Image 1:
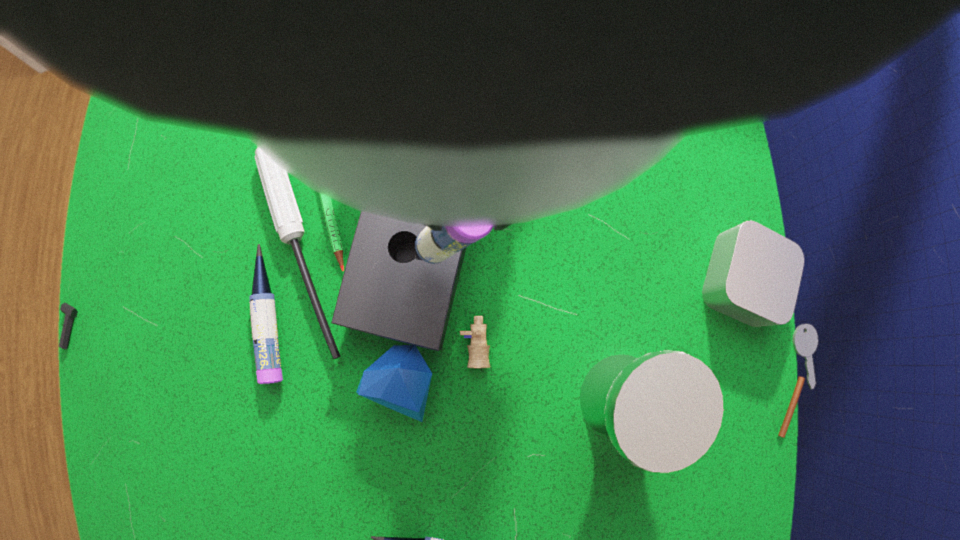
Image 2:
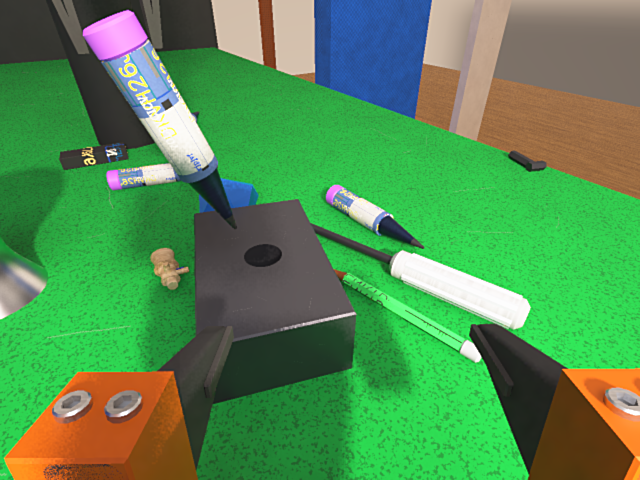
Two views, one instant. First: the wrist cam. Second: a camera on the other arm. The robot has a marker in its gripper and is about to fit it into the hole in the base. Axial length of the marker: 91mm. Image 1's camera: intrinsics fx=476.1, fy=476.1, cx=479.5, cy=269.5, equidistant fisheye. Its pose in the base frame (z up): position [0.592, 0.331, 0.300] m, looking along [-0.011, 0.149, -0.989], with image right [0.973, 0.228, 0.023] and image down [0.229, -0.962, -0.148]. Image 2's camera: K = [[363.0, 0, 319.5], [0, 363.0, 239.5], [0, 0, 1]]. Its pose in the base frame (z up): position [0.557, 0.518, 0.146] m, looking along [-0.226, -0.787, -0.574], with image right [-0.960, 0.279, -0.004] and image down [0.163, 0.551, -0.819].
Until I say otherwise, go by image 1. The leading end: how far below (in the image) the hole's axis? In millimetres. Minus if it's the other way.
+8.8
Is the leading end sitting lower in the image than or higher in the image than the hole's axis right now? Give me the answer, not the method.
Lower
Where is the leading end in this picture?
(416, 258)
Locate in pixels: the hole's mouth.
(403, 246)
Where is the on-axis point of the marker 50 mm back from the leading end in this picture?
(442, 238)
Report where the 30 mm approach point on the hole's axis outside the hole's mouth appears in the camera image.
(396, 235)
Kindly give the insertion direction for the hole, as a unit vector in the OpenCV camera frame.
[-0.02, 0.15, 0.99]
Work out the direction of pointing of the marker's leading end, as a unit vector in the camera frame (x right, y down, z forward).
[-0.34, 0.14, 0.93]
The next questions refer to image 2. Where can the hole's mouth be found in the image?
(263, 255)
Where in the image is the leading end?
(235, 228)
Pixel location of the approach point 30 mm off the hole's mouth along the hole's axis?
(256, 201)
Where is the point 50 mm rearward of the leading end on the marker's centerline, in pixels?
(178, 137)
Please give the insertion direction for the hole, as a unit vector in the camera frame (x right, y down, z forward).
[0.00, 0.82, 0.57]
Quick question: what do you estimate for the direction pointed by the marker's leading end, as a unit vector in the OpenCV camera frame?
[0.28, 0.68, 0.67]
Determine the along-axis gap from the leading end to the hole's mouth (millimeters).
13.9 mm
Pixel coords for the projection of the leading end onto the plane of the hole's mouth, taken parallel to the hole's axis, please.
(239, 251)
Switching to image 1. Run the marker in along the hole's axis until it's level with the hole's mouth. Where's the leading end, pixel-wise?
(419, 262)
